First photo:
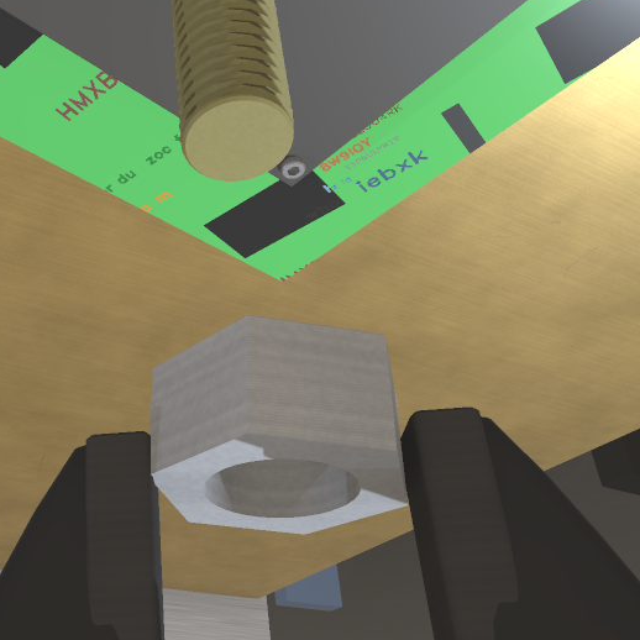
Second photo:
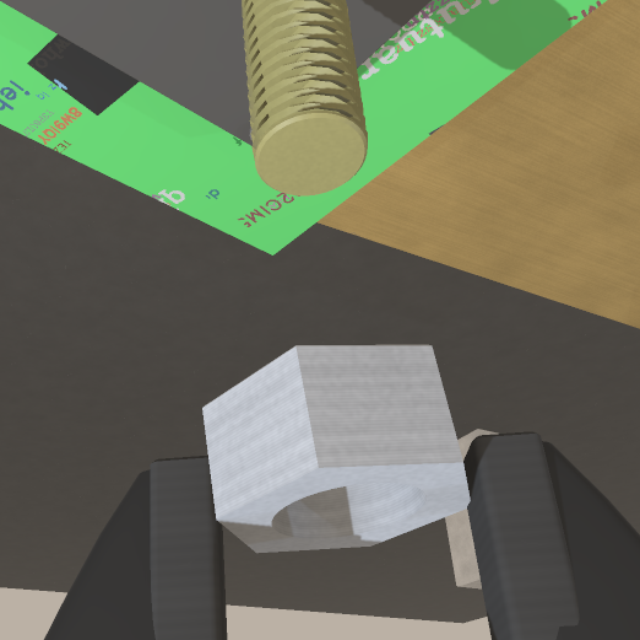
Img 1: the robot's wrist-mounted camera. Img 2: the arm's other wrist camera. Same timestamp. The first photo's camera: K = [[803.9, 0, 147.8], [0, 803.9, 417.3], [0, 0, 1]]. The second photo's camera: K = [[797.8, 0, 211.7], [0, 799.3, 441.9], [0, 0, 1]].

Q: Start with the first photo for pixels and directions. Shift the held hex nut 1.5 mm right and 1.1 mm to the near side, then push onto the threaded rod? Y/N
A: No. That move goes the wrong way. Tilt the held hex nut's back end 4° right, pivoting on its leading end. Move the held hex nut 1.5 mm left and 1.1 mm to the near side. Then slide it straight on.
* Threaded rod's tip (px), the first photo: [237, 143]
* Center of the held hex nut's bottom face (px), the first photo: [277, 382]
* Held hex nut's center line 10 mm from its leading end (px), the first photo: [279, 460]
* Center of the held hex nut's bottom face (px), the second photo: [326, 403]
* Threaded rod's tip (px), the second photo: [311, 159]
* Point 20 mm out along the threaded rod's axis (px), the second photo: [325, 280]
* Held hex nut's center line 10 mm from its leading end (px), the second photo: [342, 482]
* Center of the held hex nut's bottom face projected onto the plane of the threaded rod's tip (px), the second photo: [299, 155]
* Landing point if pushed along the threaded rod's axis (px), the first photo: [249, 147]
